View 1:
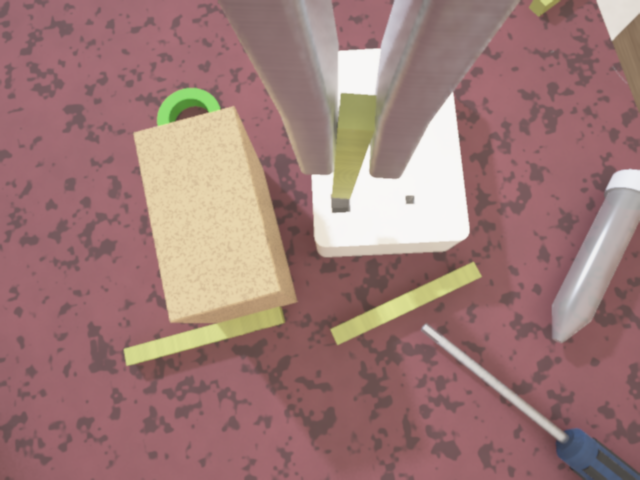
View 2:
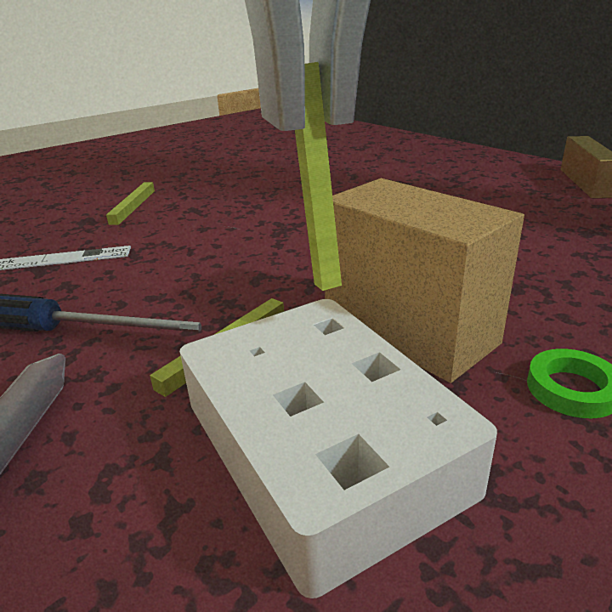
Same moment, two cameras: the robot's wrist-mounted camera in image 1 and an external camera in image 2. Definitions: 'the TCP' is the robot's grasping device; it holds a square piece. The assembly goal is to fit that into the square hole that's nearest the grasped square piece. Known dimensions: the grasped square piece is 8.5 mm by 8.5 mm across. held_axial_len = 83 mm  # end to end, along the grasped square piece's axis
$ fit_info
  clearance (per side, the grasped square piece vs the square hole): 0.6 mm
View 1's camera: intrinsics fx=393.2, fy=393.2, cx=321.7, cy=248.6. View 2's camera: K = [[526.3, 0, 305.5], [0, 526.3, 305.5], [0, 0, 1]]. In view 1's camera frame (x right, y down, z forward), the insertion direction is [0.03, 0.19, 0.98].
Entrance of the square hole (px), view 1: (340, 203)
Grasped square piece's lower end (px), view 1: (341, 188)
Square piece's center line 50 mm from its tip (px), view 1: (348, 154)
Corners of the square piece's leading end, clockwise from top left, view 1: (332, 178), (351, 180), (350, 199), (331, 197)
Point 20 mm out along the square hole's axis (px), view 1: (341, 189)
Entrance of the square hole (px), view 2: (328, 326)
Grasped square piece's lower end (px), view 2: (327, 284)
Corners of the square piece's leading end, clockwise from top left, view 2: (314, 284), (332, 279), (341, 285), (322, 290)
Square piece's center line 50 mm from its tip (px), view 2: (313, 160)
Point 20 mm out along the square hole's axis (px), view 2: (327, 285)
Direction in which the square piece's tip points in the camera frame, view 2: [0.12, 0.90, 0.42]
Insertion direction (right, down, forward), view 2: [0.05, 0.86, 0.51]
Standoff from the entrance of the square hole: 20.3 mm
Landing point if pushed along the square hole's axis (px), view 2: (329, 326)
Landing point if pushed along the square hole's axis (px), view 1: (340, 202)
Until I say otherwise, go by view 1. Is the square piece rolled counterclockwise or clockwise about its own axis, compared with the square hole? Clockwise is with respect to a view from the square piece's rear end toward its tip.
Clockwise
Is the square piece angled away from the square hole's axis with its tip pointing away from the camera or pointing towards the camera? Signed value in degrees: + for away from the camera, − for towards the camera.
7
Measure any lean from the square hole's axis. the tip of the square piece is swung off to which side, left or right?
left
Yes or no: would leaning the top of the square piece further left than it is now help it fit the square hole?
yes
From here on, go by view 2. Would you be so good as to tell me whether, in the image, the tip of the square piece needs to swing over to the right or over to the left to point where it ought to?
It needs to swing 5° over to the left.
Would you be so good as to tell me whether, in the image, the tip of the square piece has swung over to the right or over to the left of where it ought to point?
It has swung 5° over to the right.
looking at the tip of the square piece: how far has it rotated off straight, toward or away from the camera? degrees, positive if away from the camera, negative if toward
-6°
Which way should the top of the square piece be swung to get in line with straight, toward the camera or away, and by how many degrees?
Toward the camera, 6°
